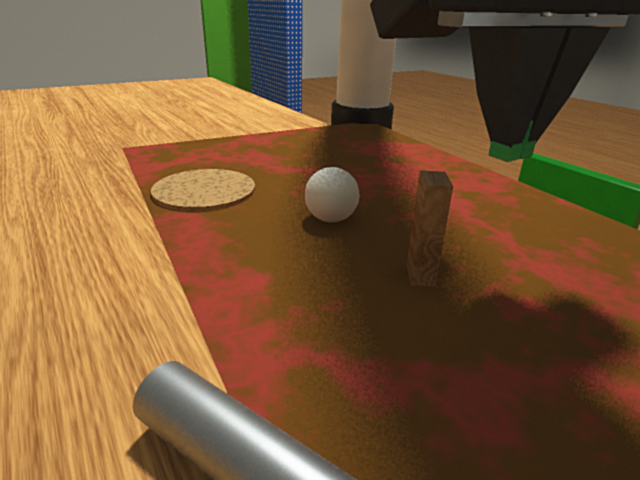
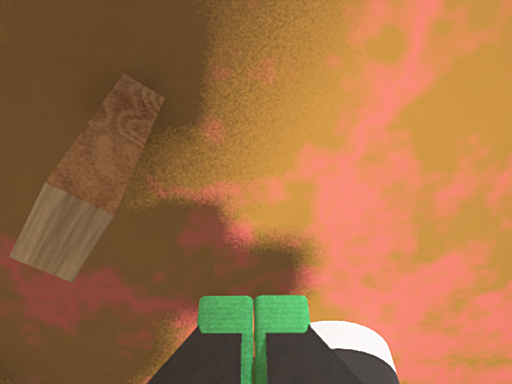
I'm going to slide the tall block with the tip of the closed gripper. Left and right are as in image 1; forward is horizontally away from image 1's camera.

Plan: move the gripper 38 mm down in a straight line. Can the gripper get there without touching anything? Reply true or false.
true
